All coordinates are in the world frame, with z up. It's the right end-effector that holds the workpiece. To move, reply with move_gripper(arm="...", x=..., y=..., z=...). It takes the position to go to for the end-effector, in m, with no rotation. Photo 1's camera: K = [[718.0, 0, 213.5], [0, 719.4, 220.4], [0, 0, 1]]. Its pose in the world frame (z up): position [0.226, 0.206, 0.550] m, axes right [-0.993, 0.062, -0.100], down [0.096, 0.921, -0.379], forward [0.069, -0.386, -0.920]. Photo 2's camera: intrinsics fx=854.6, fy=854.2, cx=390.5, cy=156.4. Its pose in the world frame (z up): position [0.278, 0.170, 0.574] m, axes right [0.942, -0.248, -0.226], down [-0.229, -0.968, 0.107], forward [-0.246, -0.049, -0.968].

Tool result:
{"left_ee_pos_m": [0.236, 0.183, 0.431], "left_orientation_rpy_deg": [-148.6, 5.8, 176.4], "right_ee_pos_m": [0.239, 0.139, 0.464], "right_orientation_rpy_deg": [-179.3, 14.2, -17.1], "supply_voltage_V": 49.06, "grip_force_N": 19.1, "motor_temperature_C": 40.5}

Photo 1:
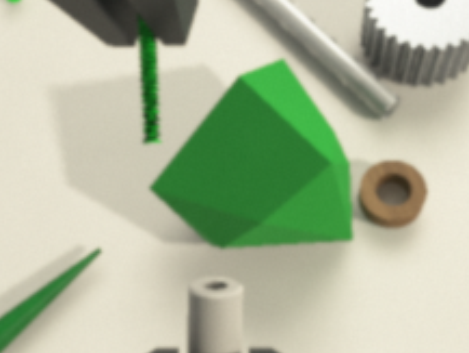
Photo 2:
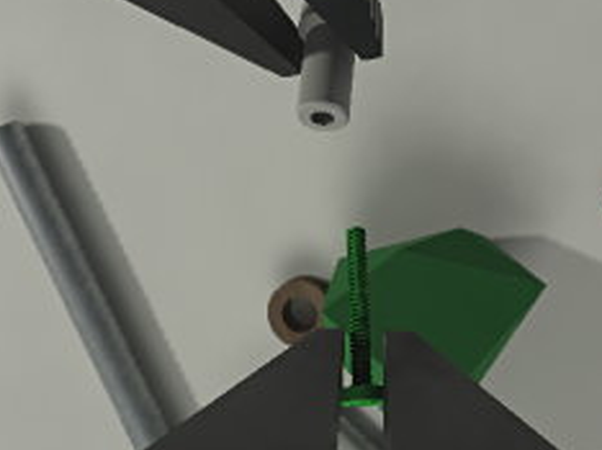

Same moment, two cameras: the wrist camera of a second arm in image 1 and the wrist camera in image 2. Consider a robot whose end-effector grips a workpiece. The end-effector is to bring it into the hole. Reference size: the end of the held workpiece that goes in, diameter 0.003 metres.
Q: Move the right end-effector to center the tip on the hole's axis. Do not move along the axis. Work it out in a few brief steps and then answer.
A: Now at [0.239, 0.139, 0.464]
Move by [-0.009, -0.001, -0.004]
x: 0.239 - 0.009 = 0.230
y: 0.139 - 0.001 = 0.138
z: 0.464 - 0.004 = 0.460
So: move_gripper(arm="right", x=0.230, y=0.138, z=0.460)
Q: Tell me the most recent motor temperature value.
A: 40.5 C
